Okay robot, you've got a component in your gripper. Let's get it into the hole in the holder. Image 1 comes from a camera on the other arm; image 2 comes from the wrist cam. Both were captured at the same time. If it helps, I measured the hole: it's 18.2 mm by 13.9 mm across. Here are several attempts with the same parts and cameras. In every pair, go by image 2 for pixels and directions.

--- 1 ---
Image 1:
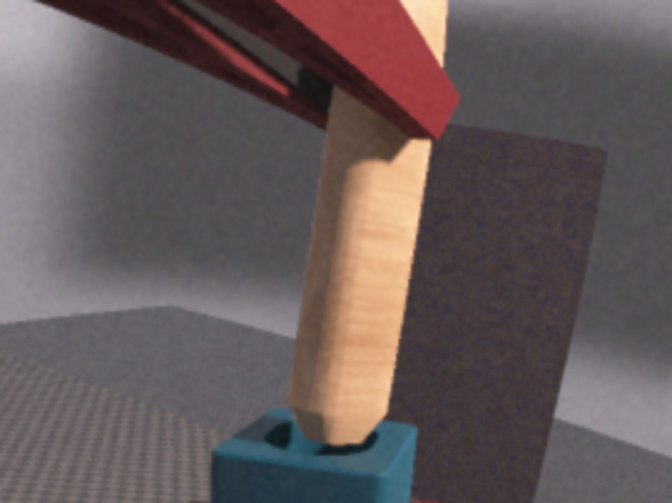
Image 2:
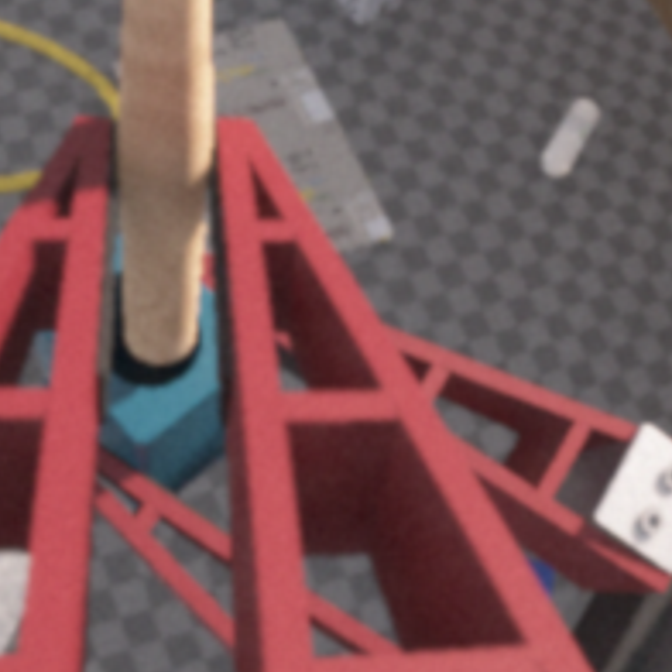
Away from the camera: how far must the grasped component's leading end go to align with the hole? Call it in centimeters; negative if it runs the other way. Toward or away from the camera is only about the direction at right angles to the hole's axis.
0.1
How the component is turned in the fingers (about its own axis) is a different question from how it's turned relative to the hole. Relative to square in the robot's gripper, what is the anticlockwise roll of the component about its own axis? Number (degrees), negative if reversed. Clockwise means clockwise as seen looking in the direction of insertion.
0
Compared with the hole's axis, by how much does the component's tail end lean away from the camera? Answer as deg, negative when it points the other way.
5

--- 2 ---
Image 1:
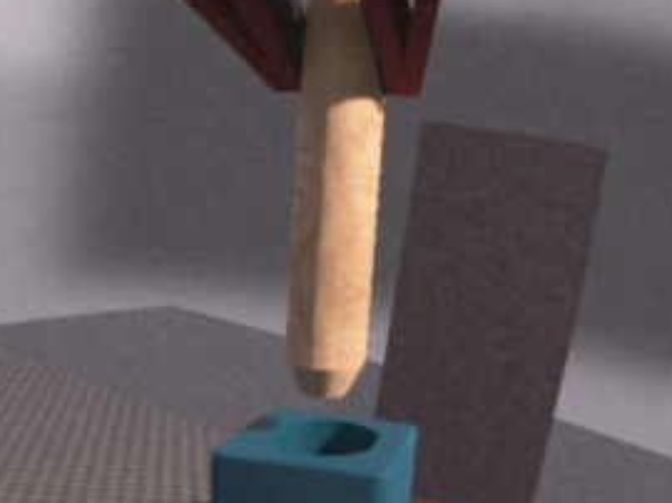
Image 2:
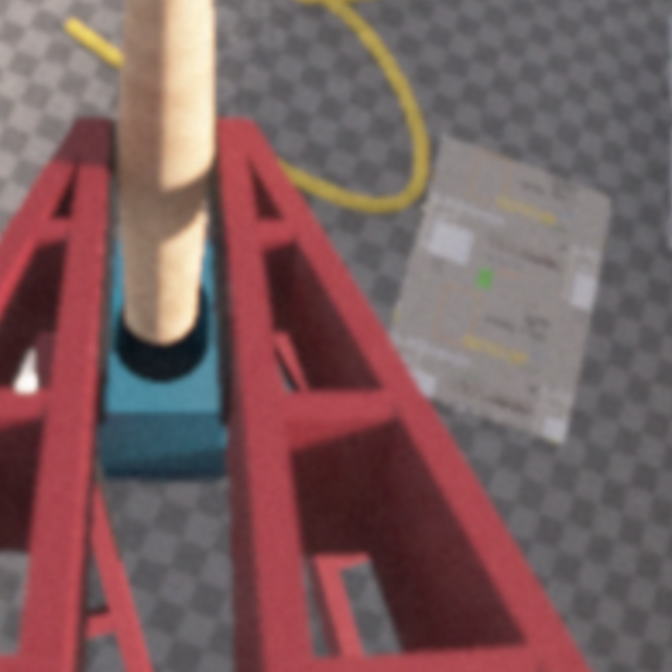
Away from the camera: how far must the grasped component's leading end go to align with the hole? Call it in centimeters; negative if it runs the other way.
0.0
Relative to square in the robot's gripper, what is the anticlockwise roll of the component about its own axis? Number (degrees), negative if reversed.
0
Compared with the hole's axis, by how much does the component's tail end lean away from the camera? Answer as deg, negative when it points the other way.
0

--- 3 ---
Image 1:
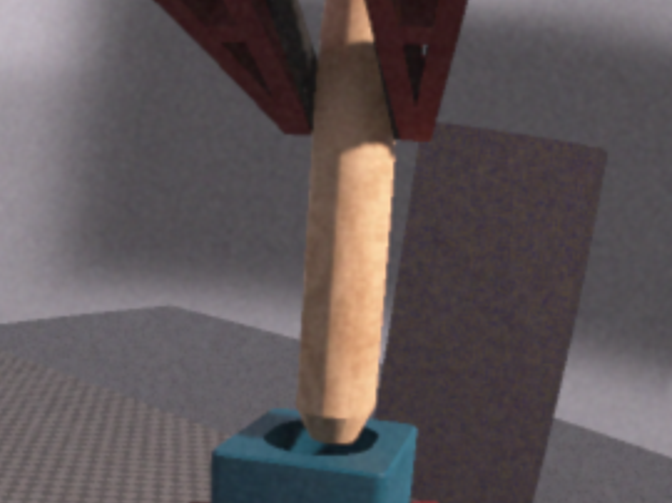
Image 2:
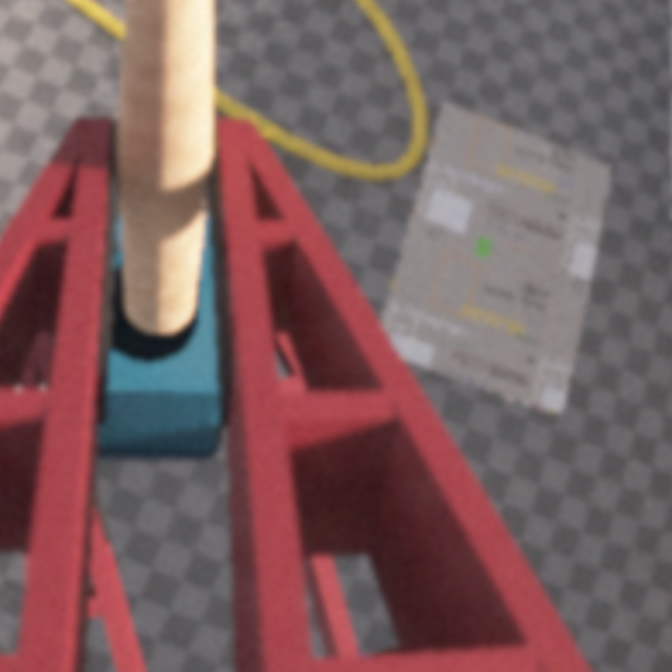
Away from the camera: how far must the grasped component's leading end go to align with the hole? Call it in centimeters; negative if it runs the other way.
-0.1
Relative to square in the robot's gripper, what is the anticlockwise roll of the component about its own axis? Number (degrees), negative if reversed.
0
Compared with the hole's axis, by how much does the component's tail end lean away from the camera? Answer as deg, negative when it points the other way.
0

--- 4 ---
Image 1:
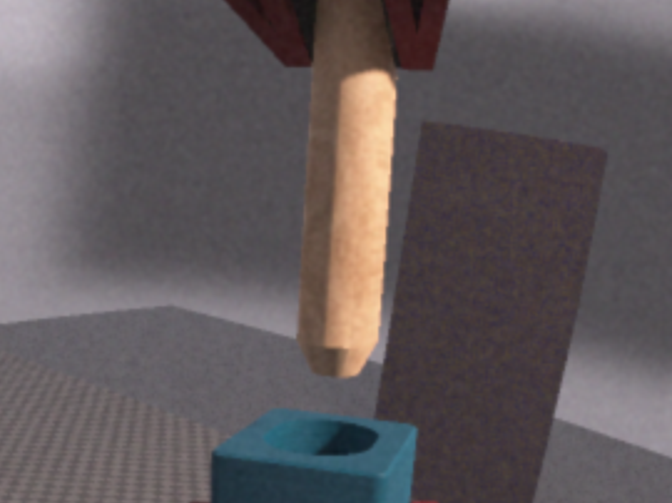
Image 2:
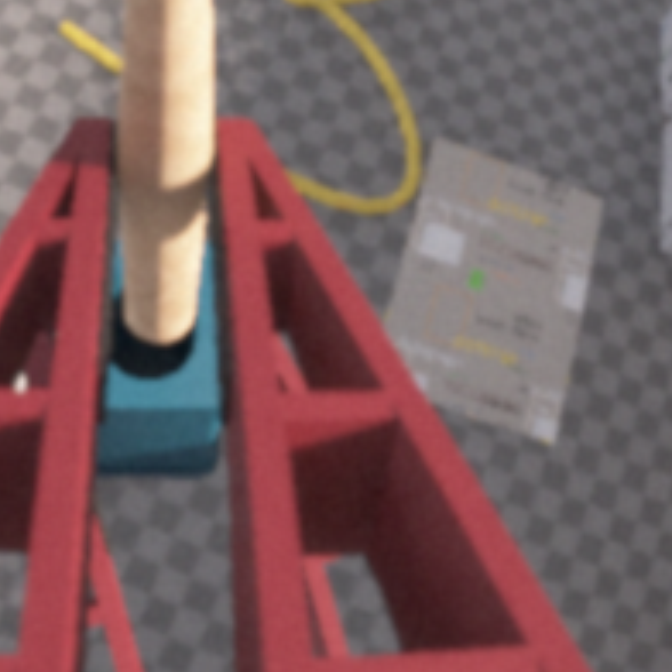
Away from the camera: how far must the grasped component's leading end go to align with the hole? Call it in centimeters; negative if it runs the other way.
0.1
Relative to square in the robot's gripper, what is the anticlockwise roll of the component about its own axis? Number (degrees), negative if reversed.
0
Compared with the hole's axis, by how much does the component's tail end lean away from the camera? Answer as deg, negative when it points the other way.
0

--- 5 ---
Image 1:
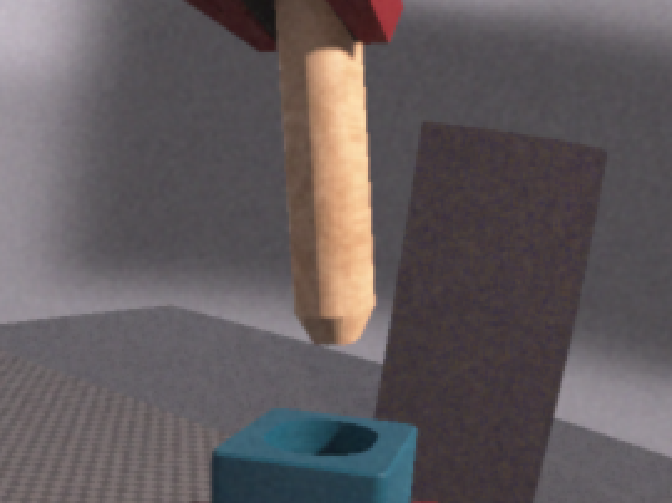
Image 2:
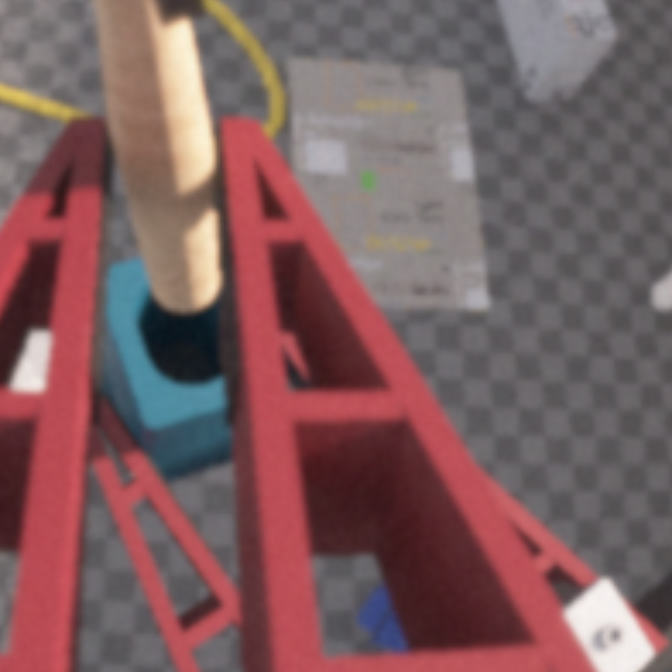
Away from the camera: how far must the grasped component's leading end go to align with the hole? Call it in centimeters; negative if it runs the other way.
-0.4
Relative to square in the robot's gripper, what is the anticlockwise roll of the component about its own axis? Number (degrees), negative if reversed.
17
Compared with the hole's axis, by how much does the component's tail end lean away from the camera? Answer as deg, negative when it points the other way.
-6

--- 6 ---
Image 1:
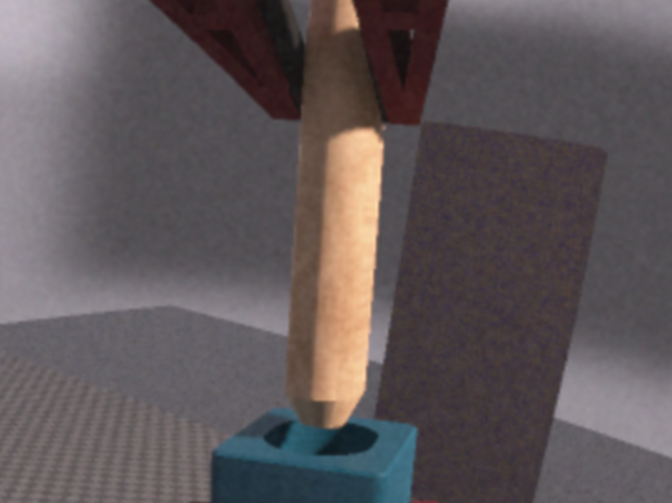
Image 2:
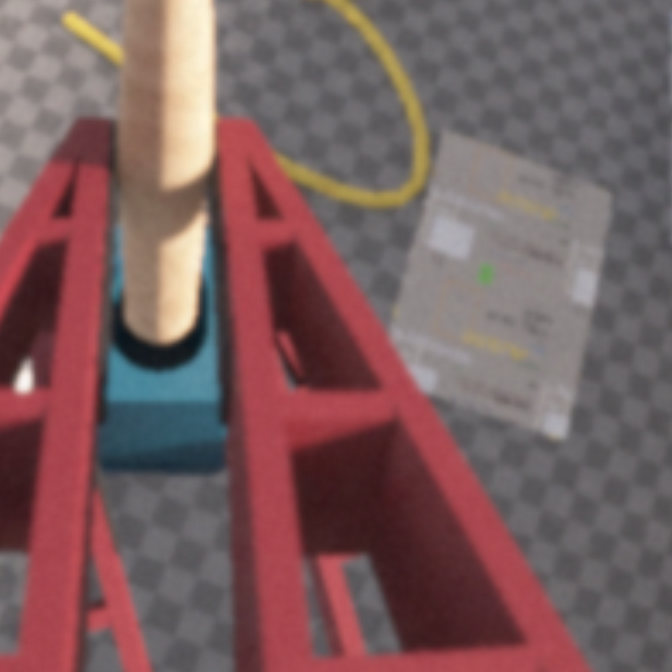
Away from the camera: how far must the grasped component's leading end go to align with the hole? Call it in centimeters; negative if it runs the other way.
0.0
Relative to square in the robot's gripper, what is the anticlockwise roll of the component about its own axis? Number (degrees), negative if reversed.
0
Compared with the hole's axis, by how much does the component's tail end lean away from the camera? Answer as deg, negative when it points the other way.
0
